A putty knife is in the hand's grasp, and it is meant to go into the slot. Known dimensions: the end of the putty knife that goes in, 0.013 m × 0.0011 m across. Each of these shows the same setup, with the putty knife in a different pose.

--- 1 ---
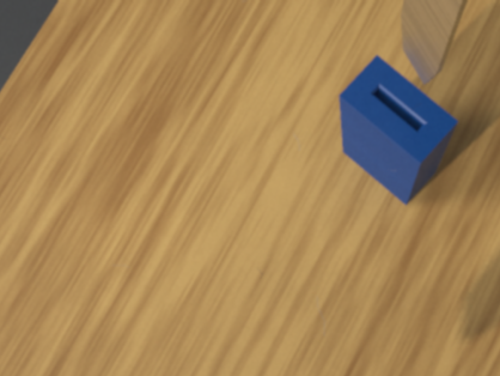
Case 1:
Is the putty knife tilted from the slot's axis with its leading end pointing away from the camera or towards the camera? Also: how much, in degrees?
0°
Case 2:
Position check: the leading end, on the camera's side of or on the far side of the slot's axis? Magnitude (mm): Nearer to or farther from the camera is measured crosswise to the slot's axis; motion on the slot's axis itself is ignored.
Camera's side, 1.2 mm
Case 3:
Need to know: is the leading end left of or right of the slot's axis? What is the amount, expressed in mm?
Right, 1.8 mm
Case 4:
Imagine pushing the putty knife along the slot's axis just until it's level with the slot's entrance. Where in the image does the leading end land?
(404, 113)

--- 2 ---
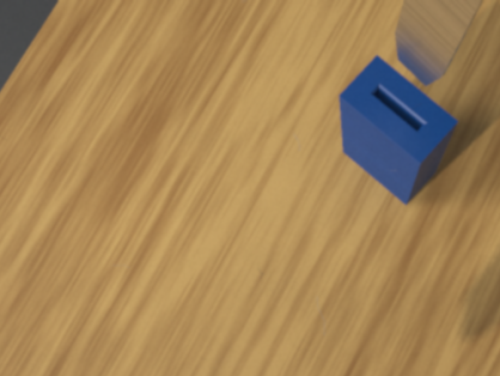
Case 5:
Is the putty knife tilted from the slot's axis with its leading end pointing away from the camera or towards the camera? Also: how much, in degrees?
Away, 3°
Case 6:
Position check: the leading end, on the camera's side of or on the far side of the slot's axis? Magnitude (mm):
Far side, 2.8 mm
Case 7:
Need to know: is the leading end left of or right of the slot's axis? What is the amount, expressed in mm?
Right, 1.6 mm
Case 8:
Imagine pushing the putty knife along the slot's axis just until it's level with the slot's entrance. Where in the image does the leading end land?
(407, 98)

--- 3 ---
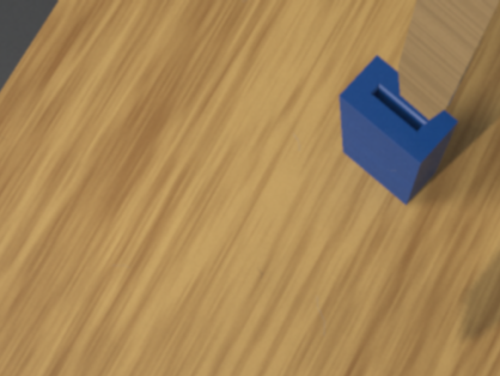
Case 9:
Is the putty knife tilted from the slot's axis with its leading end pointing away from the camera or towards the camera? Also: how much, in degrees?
Towards, 5°
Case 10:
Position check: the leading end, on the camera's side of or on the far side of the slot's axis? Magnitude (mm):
Camera's side, 4.6 mm
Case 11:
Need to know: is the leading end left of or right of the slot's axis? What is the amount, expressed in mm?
Right, 3.7 mm
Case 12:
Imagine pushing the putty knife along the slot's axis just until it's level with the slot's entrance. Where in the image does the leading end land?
(410, 128)

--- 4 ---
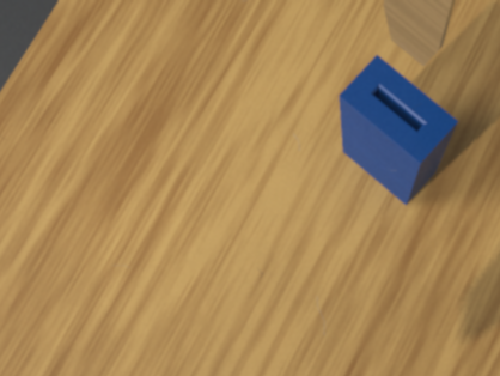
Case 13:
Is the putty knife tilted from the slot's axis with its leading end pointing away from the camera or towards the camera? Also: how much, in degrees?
0°
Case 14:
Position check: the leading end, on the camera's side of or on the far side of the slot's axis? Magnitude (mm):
0.0 mm
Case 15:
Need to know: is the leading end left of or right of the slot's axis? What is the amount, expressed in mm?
0.0 mm
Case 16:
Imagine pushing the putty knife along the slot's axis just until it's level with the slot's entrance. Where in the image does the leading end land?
(398, 108)

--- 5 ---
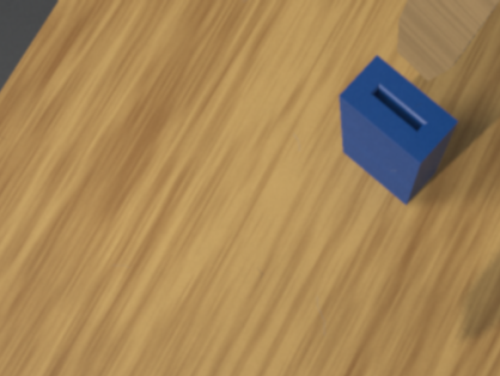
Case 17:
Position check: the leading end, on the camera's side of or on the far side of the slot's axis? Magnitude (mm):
Camera's side, 1.0 mm
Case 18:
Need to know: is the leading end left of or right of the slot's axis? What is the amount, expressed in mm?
Right, 1.4 mm
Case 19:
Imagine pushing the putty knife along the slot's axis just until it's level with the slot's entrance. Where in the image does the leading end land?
(403, 112)

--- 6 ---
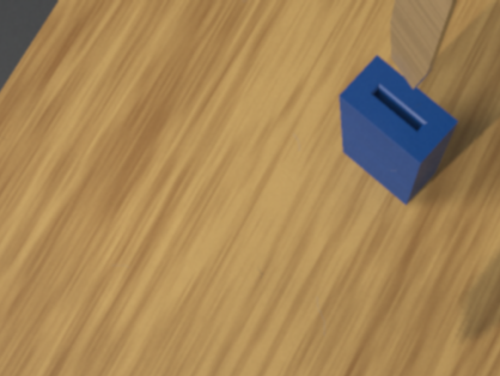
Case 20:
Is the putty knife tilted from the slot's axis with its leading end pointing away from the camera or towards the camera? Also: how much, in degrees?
Towards, 7°
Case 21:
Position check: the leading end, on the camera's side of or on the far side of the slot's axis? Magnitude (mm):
Camera's side, 0.4 mm
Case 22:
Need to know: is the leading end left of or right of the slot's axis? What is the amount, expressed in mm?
Left, 0.3 mm
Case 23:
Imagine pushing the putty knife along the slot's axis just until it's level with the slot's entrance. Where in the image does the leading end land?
(396, 109)

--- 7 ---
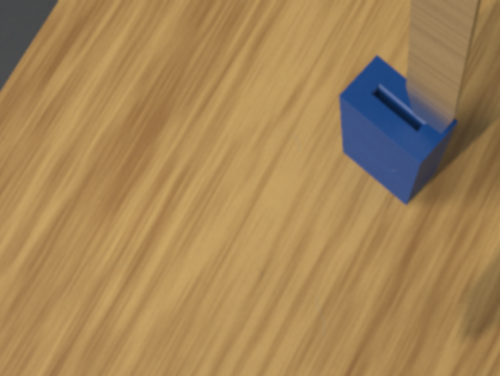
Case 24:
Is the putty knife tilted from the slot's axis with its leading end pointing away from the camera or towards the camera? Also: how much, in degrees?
Towards, 8°
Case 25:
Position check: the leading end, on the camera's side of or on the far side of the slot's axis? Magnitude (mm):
Camera's side, 3.7 mm
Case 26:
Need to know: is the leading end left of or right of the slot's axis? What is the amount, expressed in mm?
Right, 7.6 mm
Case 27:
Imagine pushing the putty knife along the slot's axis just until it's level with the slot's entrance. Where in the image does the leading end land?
(425, 129)
